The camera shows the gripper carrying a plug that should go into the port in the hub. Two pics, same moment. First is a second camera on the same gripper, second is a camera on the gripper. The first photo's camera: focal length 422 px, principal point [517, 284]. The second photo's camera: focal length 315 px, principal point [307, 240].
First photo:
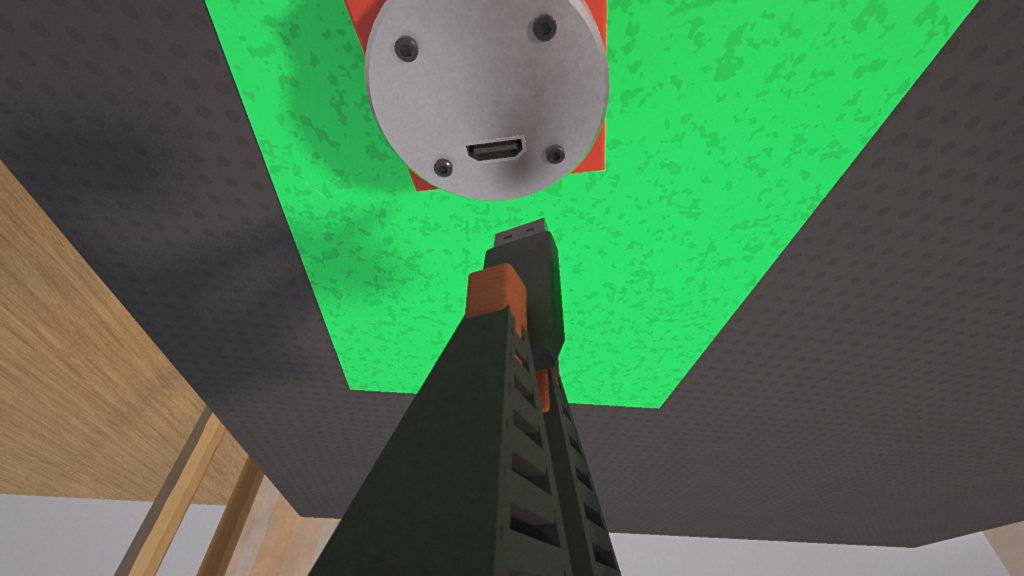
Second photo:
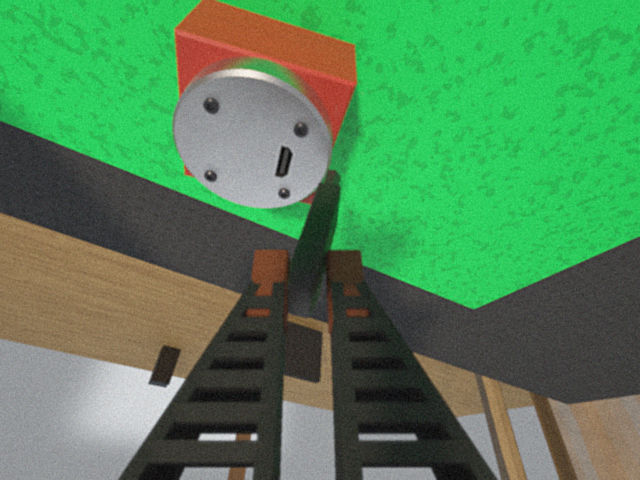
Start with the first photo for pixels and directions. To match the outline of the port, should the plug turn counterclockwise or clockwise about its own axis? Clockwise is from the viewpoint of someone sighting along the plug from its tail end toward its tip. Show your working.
Across its tip, its midline runs from [498, 239] to [547, 223]
Matched to the port, that would run from [496, 234] to [548, 229]
So it's rolled about 14° counterclockwise
Answer: Clockwise
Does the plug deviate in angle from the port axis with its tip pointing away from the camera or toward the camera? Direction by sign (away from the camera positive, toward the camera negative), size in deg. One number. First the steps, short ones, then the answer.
If it were straight, the plug would be seen about 41° from end-on
It's seen about 31° from end-on
Its tail end leans 41 - 31 = 10° toward the camera, so its tip points away from the camera
Answer: 10
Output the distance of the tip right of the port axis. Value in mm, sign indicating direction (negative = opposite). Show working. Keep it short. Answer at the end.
Tip at [522, 231], port at [495, 150]
Gap along the axis ≈ 12.0 mm
Pushed straight in, it lands at [522, 204]
Its miss has a component of 29.6 px right
Scale that way ≈ 3.67 px/mm
Offset = 29.6 / 3.67 = 8.1 mm
Answer: 8.1
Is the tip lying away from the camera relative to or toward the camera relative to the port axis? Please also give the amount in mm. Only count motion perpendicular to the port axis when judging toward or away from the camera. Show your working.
The first photo: tip at [522, 231], port at [495, 150]
The second photo: tip at [333, 186], port at [284, 163]
Let g be the gap along the axis, d the offset away from the first photo's camera, and s the offset to the right in the first photo
s ≈ 8.0 mm
In the first photo it looks 19.9 mm out along the axis: 0.5 g + 0.86 d - 0.06 s = 19.9
In the second photo it looks 18.0 mm across the axis (right is positive): 0.98 d + 0.22 s = 18.0
Solving: g = 12.3 mm, d = 16.6 mm
Answer: Away, 16.6 mm
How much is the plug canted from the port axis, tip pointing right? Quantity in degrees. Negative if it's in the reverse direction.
2
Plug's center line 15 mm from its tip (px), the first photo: [521, 264]
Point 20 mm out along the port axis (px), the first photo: [490, 197]
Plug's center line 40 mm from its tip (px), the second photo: [305, 281]
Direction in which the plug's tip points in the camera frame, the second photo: [0.24, -0.73, 0.65]
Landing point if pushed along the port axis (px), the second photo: [334, 164]
